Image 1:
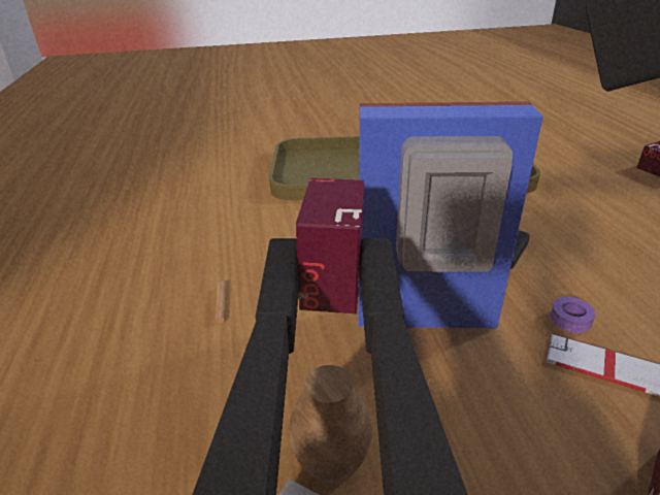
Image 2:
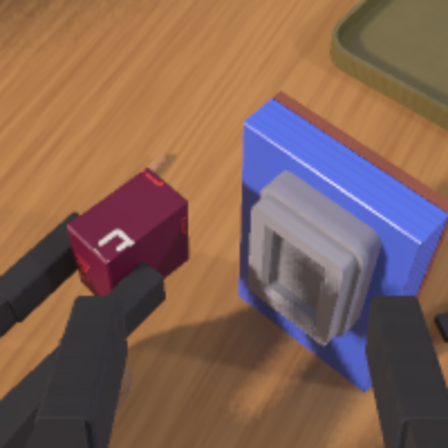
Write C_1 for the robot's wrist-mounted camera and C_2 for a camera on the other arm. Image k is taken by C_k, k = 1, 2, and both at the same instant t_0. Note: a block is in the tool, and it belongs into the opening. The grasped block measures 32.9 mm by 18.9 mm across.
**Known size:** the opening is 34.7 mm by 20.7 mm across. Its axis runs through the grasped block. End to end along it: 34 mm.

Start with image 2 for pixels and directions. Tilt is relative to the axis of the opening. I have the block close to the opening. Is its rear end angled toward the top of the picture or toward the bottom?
Top
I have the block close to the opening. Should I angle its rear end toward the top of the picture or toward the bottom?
Bottom
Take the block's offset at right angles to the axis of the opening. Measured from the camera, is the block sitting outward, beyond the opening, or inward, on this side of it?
Outward
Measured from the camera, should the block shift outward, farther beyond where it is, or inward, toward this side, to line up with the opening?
Inward
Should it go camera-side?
Yes.
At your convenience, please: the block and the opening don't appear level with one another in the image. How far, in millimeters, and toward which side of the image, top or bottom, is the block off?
Toward the top, 42.8 mm
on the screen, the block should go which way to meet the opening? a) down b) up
a
